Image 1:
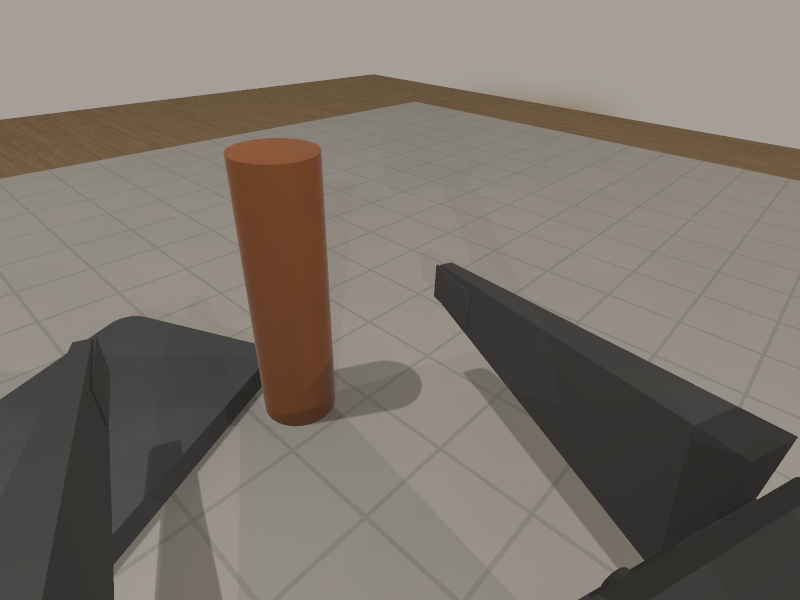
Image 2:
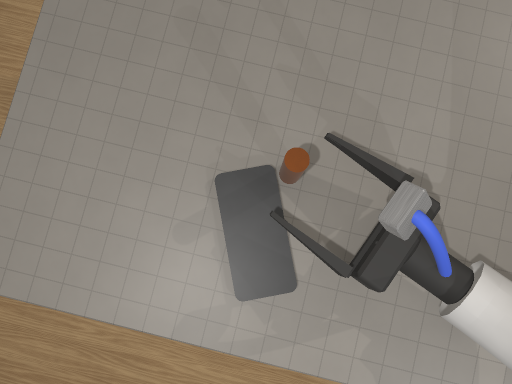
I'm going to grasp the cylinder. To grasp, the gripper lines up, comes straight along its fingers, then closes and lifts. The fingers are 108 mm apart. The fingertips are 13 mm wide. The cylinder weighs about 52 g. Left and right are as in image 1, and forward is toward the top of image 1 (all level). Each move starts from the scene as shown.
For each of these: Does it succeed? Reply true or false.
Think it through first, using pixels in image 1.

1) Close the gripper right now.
Open fingertips: (103, 354) and (434, 280)
Their height above the table: 48 mm
Way in: clear.
The fingers overlap it by 4 mm from their tips.
They meet a corner or a slope.
That's too steep for friction to hold.
Answer: false

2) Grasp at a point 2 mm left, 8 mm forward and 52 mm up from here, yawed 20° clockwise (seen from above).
Open fingertips: (68, 144) and (459, 145)
Their height above the table: 100 mm
Way in: clear.
The fingers overlap it by 12 mm from their tips.
Width at the pads: 26 mm
Once gripped, the pads press on it about 10° from head-on.
Weight: about 52 g
Center of mass: (289, 295)
The pads can hold that.
Answer: true

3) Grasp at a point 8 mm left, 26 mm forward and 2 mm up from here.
Open fingertips: (118, 299) and (412, 244)
Their height above the table: 50 mm
Way in: clear.
The fingers overlap it by 31 mm from their tips.
Width at the pads: 26 mm
Once gripped, the pads press on it head-on.
Weight: about 52 g
Center of mass: (289, 295)
The pads can hold that.
Answer: true
